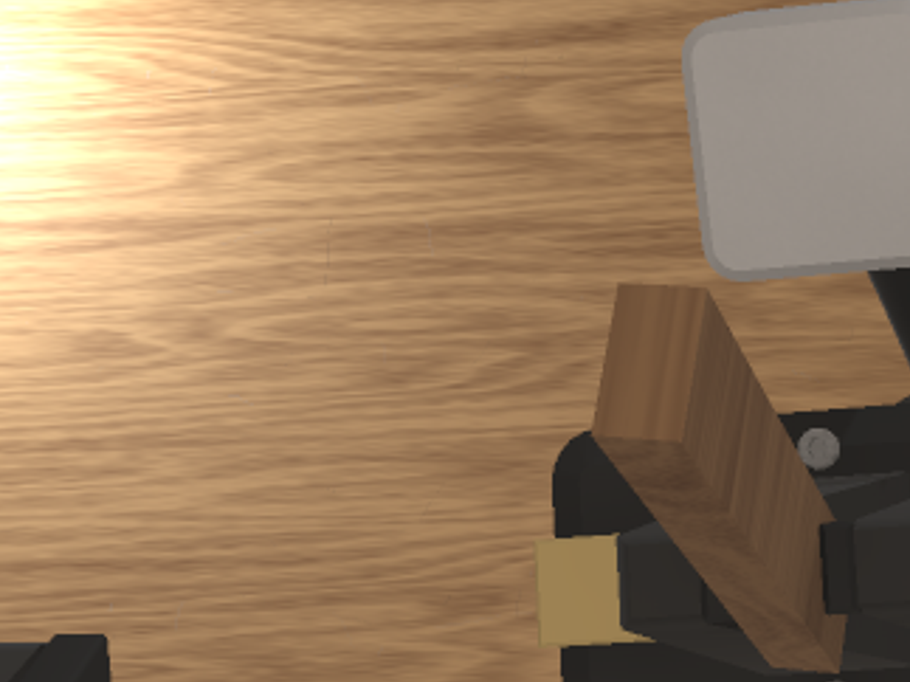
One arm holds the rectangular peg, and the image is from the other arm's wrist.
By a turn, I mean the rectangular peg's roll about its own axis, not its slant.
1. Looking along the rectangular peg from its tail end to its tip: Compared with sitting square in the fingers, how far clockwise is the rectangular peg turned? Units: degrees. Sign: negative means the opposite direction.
-8.8

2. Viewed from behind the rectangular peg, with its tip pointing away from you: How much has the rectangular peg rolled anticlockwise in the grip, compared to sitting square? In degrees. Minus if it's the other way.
+8.8
